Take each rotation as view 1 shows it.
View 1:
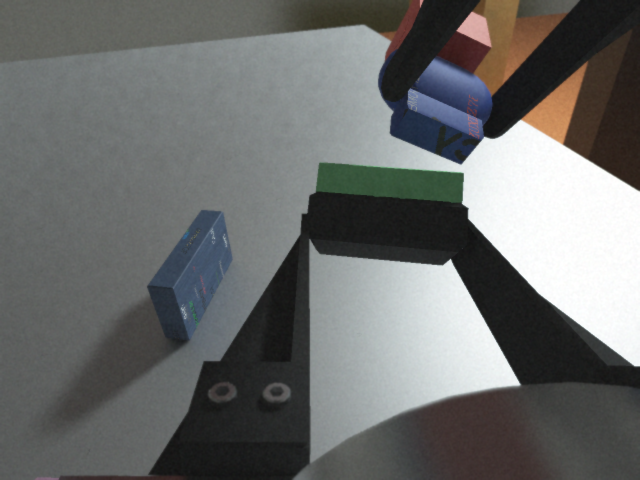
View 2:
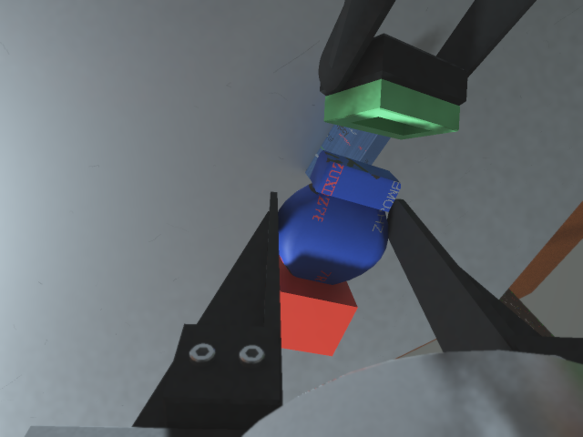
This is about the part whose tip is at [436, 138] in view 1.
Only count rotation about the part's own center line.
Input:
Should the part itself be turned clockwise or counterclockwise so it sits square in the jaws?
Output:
clockwise

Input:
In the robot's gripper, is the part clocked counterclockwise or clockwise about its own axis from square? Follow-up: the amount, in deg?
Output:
6° counterclockwise
